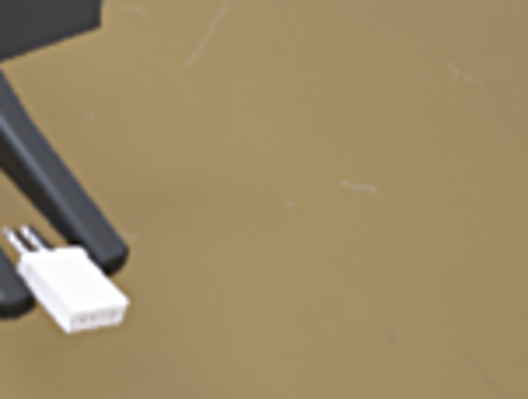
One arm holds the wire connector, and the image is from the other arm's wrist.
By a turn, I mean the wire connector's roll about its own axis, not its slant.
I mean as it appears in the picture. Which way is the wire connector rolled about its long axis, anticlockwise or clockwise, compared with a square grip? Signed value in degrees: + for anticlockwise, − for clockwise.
-19
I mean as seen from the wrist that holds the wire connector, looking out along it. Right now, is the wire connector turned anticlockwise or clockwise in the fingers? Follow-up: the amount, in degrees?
anticlockwise, 19 degrees
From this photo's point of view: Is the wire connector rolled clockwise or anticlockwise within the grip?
clockwise
